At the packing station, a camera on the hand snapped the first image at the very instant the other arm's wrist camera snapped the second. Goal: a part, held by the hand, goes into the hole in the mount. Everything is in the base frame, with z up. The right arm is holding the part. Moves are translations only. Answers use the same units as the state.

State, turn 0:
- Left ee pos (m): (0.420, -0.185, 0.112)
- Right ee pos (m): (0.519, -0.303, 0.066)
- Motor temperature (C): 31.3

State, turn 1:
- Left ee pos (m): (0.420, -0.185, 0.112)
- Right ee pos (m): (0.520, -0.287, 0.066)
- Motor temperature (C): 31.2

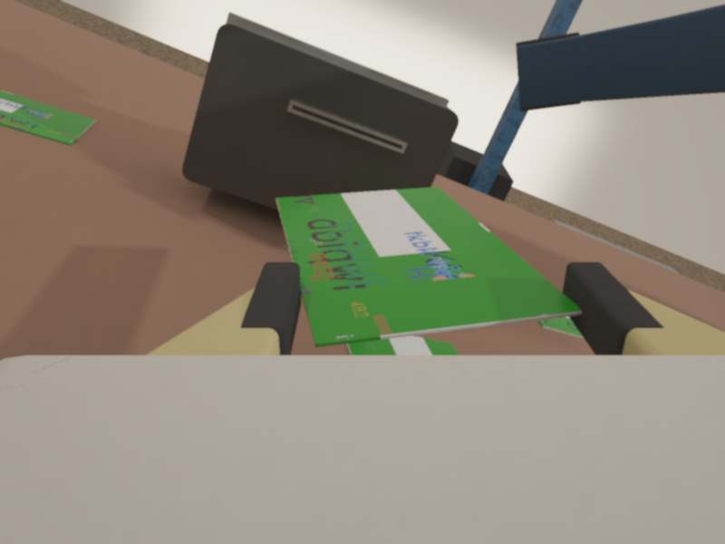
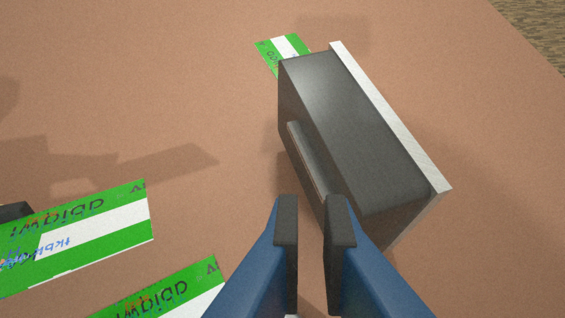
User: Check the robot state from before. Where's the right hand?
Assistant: (0.520, -0.287, 0.066)
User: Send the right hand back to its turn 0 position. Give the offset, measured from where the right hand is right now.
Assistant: (-0.001, -0.016, 0.000)
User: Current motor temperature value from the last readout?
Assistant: 31.2 C
